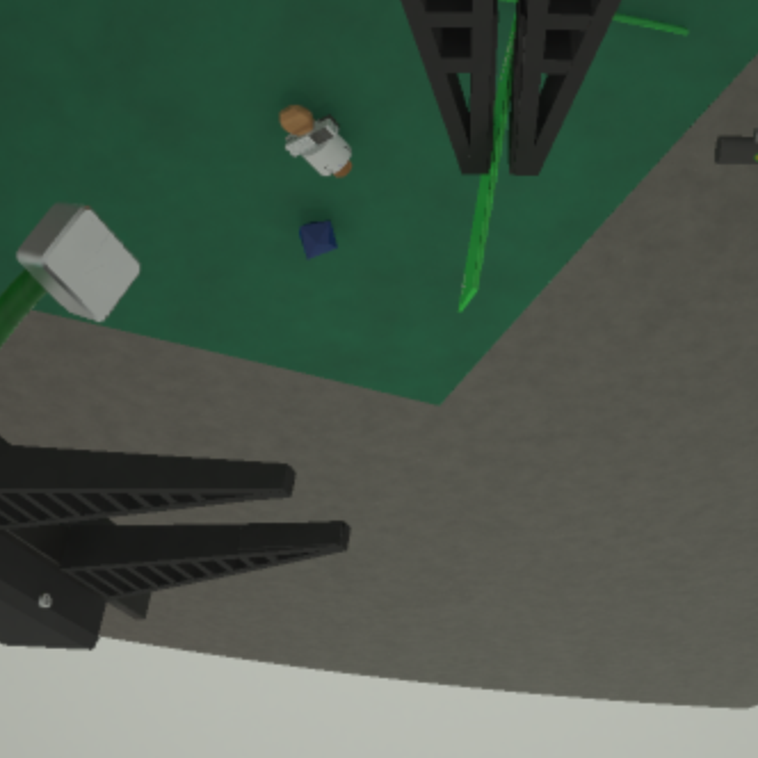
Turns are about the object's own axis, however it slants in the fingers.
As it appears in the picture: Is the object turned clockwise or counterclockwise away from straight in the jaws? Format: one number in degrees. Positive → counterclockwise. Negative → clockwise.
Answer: -10
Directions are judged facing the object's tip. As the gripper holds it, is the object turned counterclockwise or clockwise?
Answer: Counterclockwise
